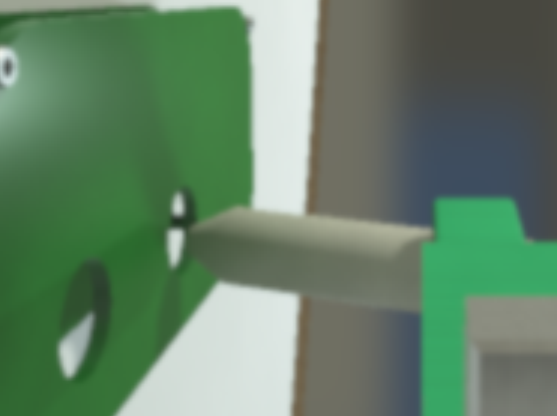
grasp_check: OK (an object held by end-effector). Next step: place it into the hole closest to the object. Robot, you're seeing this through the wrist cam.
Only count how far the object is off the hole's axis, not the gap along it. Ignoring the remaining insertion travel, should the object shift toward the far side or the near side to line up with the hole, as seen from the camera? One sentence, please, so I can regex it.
It should shift toward the far side.
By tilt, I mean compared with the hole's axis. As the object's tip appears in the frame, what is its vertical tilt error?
Tip tilted up
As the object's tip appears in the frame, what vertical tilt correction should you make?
Tip tilted down
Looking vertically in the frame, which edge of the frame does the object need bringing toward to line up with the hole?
The top edge
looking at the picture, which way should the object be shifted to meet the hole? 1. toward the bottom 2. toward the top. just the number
2
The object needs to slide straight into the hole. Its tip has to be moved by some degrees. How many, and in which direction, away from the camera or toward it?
13 degrees, toward the camera.
